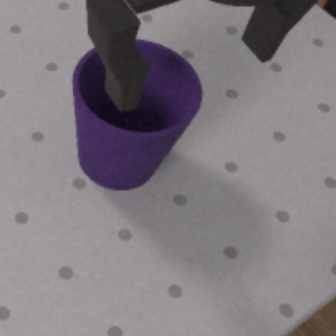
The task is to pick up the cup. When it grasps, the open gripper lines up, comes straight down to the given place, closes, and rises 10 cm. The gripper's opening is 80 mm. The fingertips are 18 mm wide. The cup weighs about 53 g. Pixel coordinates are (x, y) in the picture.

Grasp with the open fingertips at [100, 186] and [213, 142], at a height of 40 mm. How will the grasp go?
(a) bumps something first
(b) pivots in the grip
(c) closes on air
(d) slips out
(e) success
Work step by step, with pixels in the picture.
Way in: clear.
The fingers overlap it by 32 mm from their tips.
They meet a corner or a slope.
That's too steep for friction to hold.
Answer: d
